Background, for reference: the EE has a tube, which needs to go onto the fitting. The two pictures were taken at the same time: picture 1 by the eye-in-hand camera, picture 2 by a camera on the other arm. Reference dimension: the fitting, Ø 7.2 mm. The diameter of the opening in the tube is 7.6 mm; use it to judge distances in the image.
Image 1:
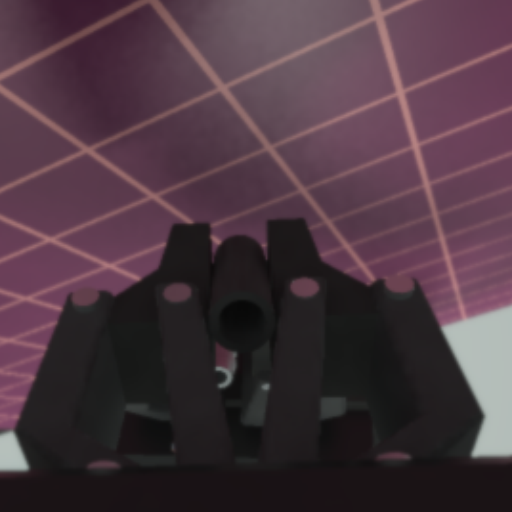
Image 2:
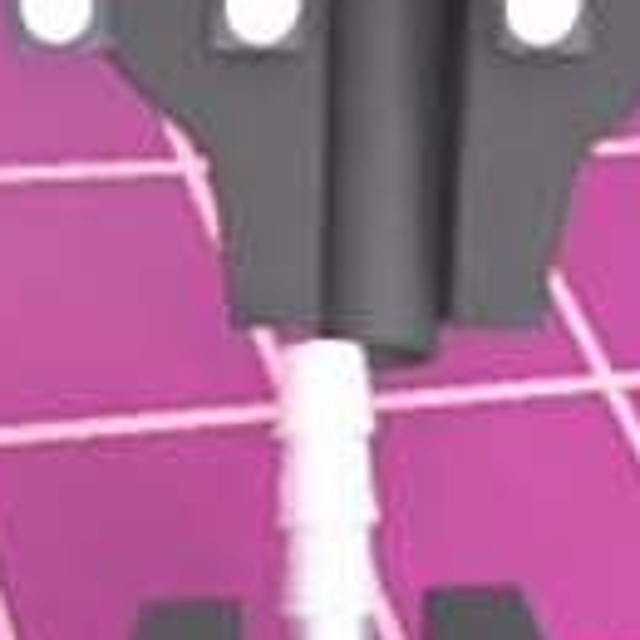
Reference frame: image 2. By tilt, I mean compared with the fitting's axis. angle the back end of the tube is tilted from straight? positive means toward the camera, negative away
-9.0°
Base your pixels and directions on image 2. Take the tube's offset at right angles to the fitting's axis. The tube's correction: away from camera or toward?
Toward the camera.
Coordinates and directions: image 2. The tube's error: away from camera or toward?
Away from the camera.
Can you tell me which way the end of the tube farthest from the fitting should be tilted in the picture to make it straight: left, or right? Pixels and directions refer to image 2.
Left
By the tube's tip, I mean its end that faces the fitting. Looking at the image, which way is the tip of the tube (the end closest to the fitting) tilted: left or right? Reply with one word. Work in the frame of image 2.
left
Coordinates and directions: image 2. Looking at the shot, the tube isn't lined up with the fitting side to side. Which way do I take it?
Left
